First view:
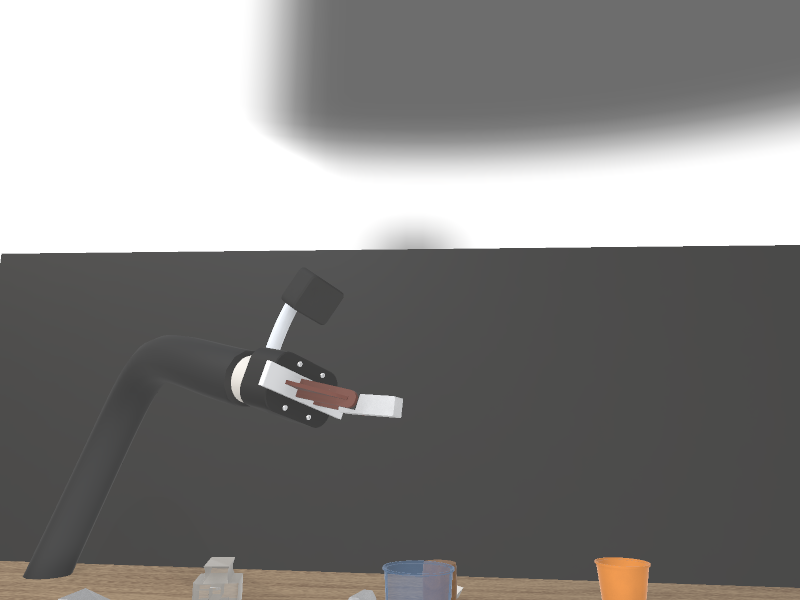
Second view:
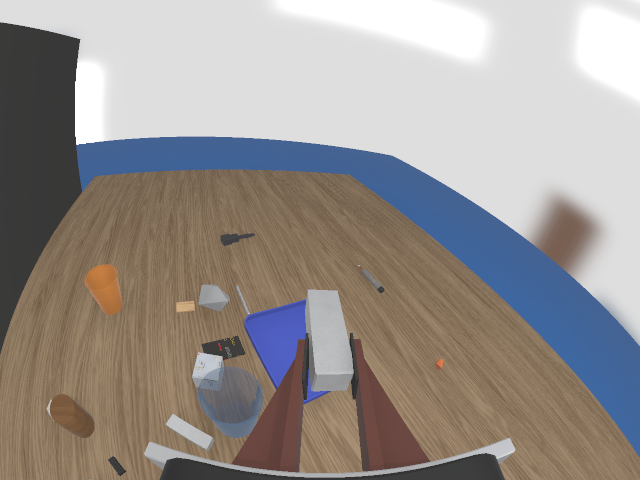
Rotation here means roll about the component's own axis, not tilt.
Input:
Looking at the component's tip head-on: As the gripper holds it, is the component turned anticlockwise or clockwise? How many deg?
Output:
anticlockwise, 8.1°

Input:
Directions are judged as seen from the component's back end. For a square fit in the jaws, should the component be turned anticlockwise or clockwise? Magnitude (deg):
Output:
anticlockwise, 8.1°

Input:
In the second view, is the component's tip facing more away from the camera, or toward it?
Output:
away

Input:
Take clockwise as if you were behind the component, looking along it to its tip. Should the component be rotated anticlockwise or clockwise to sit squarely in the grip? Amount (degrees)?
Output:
anticlockwise, 8.1°

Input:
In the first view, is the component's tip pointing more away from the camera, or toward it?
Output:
toward
